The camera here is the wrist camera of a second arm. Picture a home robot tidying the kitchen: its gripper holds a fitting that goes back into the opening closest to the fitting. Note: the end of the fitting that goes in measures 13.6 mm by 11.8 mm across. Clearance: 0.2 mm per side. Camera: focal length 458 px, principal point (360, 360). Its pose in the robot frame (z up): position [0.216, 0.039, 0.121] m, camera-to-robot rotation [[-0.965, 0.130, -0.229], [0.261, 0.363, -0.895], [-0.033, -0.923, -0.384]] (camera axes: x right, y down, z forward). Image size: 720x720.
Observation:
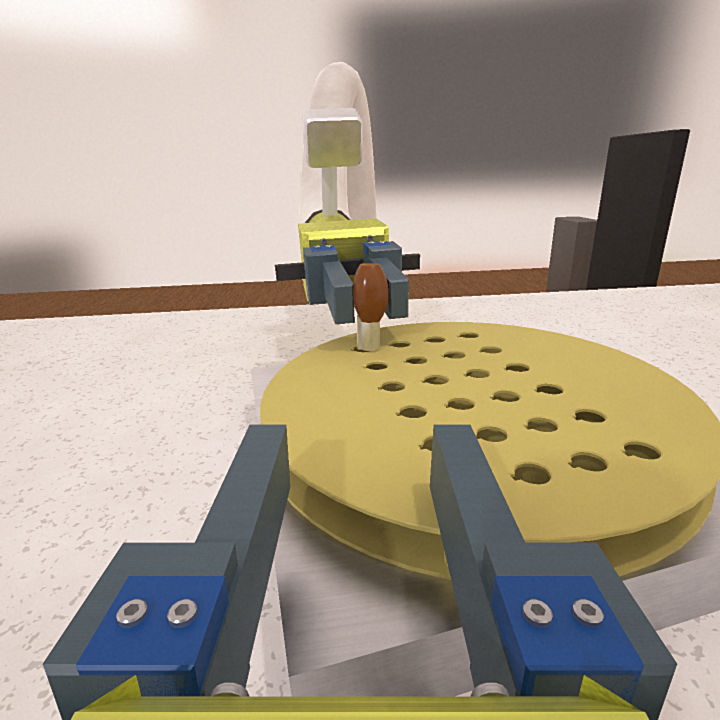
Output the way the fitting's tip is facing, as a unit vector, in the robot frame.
[0.05, 0.09, -0.99]
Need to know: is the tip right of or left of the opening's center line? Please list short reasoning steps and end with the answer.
Tip at (370, 348), opening at (363, 348)
Gap along the axis ≈ 0.7 mm
Pushed straight in, it lands at (370, 349)
Its miss has a component of 6.5 px right
Scale that way ≈ 1.65 px/mm
Offset = 6.5 / 1.65 = 3.9 mm
=> right
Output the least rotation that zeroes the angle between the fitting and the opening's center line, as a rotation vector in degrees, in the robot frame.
[-5, 3, 0]
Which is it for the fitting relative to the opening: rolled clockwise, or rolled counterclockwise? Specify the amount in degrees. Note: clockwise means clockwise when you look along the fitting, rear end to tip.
clockwise, 11°
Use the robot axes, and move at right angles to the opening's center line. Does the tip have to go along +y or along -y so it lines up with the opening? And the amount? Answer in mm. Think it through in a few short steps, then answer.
Move right ≈ -3.9 mm, along [-0.96, 0.26, 0.00]
Move farther from the camera ≈ 2.6 mm, along [-0.26, -0.96, 0.00]
y: -3.9 × 0.26 + 2.6 × -0.96 = -3.5 mm
=> -y, 3.5 mm
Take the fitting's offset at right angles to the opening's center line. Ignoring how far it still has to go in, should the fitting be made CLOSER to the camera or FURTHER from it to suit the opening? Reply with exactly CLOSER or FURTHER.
FURTHER
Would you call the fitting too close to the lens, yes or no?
Yes
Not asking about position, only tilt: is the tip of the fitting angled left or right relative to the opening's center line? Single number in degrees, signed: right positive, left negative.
-1
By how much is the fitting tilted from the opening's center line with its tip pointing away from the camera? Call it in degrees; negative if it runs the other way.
-6
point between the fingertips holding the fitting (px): (372, 302)
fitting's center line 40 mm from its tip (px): (370, 281)
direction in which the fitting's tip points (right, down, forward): [0.01, 0.96, 0.29]
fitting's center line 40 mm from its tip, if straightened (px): (368, 282)
